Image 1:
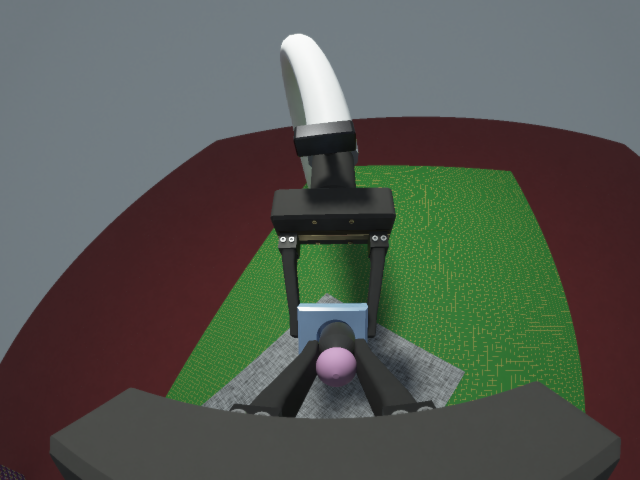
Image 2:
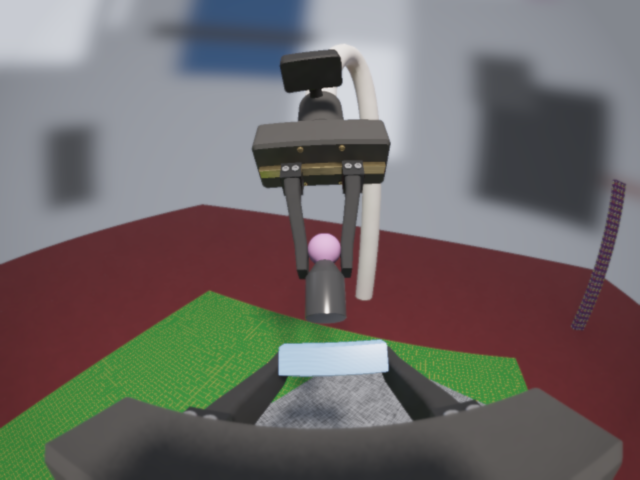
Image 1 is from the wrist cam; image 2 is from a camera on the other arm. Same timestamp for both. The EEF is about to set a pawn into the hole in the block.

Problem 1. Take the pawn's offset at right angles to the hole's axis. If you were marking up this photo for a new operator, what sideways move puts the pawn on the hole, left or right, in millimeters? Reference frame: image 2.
Right, 2.3 mm

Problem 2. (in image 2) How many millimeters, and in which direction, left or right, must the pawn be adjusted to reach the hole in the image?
2.3 mm, right
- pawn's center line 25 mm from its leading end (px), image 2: [324, 281]
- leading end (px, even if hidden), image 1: [337, 338]
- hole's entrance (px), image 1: [335, 337]
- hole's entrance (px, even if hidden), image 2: [330, 348]
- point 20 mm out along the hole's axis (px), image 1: [334, 346]
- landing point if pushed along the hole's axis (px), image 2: [326, 347]
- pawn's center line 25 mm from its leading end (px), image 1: [337, 351]
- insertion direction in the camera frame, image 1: [0.08, 0.04, 1.00]
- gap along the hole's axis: 17.5 mm
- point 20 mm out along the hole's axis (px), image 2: [329, 317]

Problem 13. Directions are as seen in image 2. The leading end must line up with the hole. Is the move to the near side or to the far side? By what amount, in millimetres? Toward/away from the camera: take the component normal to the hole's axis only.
5.3 mm to the far side

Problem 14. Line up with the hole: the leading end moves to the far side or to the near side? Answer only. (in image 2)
far side
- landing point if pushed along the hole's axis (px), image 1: [337, 331]
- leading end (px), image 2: [325, 319]

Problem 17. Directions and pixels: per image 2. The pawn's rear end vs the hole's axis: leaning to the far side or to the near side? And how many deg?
1 degree to the far side

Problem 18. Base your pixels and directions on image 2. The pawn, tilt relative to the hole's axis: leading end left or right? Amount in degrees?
0 degrees

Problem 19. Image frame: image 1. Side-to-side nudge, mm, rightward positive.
-1.8 mm

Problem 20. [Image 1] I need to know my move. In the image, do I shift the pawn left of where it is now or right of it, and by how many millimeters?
Left of it, 1.8 mm
